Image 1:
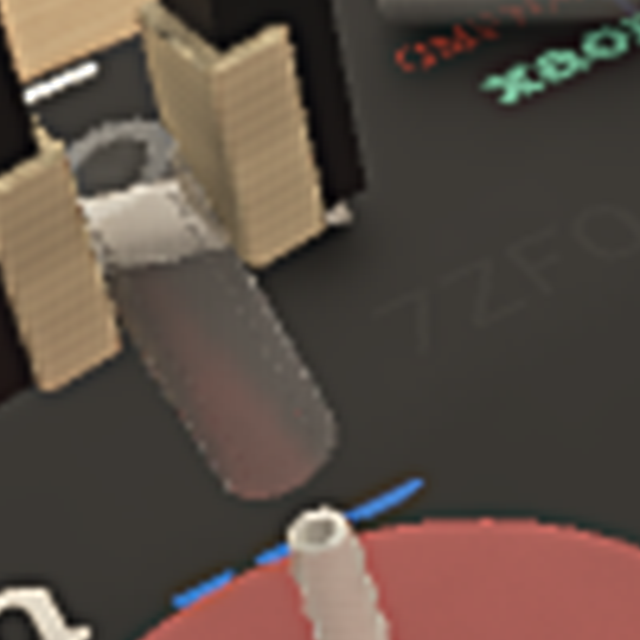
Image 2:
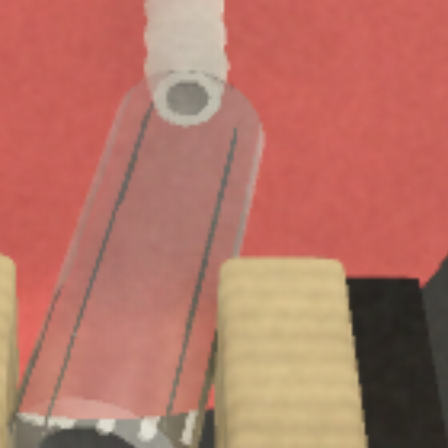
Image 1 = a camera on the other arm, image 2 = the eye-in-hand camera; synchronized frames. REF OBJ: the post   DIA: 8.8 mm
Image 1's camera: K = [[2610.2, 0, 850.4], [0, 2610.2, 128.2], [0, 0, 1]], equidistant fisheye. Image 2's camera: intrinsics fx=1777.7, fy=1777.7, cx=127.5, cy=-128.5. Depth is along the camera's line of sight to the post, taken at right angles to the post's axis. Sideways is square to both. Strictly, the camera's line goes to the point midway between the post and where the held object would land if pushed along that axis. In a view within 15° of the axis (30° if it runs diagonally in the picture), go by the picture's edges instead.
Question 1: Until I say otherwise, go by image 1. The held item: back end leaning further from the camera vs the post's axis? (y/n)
no
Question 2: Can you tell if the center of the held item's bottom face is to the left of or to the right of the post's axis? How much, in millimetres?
left, 1.5 mm
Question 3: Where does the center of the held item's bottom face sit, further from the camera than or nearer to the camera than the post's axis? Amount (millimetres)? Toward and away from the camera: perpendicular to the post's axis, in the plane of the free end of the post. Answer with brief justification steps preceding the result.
Image 1: leading end at [277, 449], post at [317, 531]
Image 2: leading end at [189, 131], post at [187, 98]
Let g be the gap along the axis, d the offset away from image 1's camera, and s the offset to the right in image 1
s ≈ -1.5 mm
In image 1 it looks 10.1 mm out along the axis: 0.74 g + 0.68 d = 10.1
In image 2 it looks 3.2 mm out along the axis: 0.59 g - 0.73 d + 0.35 s = 3.2
Solving: g = 10.5 mm, d = 3.4 mm
So: further, 3.4 mm
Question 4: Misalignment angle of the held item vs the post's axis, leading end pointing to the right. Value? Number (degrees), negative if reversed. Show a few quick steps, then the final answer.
Leading end at [277, 449]
30 mm back along its center line: [166, 267]
If it were straight, that would be at [212, 241]
The difference has a component of 51.4 px to the left
At about 9.49 px/mm, that's 51.4 / 9.49 = 5.4 mm
Its back end leans asin(5.4 / 30) = 10° that way, so its leading end points to the right
So: 10
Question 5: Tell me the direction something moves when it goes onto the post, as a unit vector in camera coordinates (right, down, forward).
[0.09, 0.80, 0.59]
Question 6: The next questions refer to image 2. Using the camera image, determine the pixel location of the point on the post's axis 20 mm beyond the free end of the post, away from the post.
[191, 226]
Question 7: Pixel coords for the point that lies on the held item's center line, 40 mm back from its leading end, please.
[104, 431]
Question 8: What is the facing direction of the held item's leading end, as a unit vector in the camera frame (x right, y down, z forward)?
[0.19, -0.44, 0.88]
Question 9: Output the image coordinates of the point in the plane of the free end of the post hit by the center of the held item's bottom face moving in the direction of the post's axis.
[187, 68]
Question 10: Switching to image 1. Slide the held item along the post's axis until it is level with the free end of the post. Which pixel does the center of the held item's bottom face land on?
[299, 516]
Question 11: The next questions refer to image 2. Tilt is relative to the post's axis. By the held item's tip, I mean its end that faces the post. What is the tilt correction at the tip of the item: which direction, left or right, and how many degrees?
Left, 10°
